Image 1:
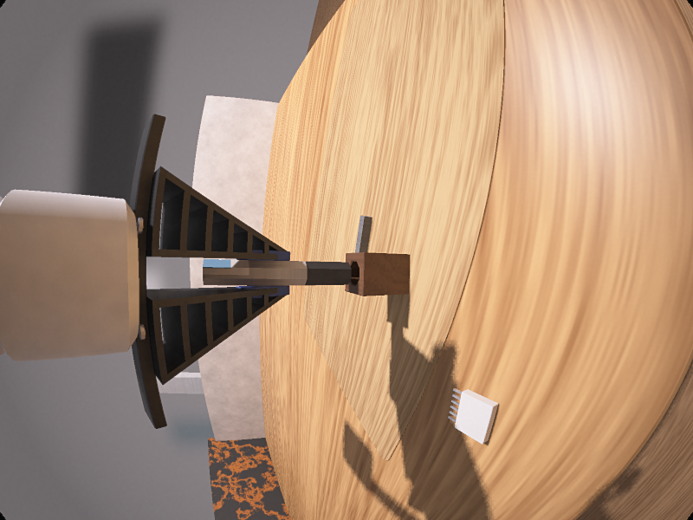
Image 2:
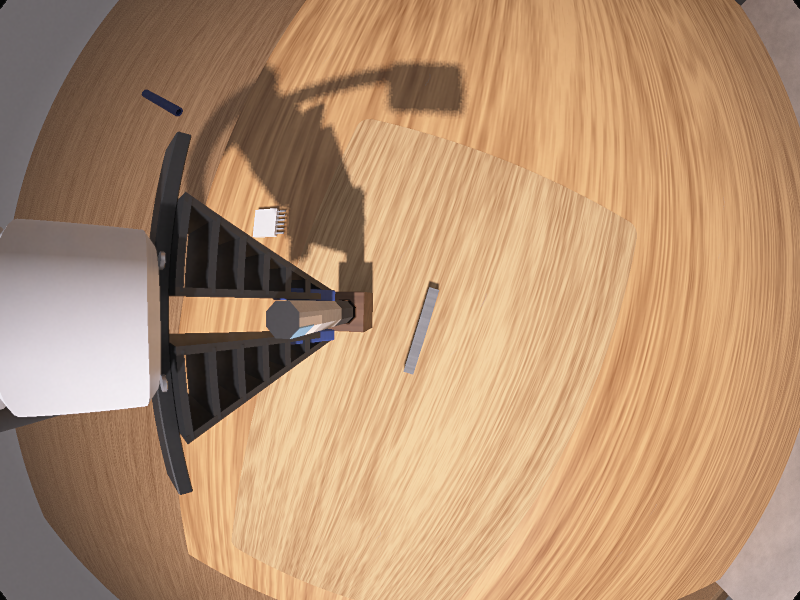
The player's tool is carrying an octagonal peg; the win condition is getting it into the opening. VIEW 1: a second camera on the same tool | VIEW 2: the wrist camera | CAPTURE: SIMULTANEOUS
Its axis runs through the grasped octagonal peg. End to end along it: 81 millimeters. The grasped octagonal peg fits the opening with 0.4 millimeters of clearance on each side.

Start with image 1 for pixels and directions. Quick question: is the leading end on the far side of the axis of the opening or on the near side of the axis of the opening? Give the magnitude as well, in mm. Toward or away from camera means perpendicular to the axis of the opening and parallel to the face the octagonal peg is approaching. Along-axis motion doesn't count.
0 mm
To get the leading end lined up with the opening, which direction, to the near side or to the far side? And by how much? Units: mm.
0 mm
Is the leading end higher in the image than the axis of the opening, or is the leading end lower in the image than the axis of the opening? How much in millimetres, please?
0 mm
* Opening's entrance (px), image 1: (353, 273)
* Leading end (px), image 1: (346, 273)
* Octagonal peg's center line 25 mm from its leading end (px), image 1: (305, 273)
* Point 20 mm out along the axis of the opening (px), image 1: (321, 273)
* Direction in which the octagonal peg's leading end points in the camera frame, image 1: [0.91, 0.02, 0.42]
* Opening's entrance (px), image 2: (344, 311)
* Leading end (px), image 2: (342, 311)
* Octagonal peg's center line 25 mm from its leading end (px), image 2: (329, 313)
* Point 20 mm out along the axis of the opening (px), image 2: (335, 312)
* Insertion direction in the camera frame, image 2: [0.08, 0.00, 1.00]
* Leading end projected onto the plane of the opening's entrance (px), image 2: (344, 311)
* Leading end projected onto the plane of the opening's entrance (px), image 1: (353, 273)
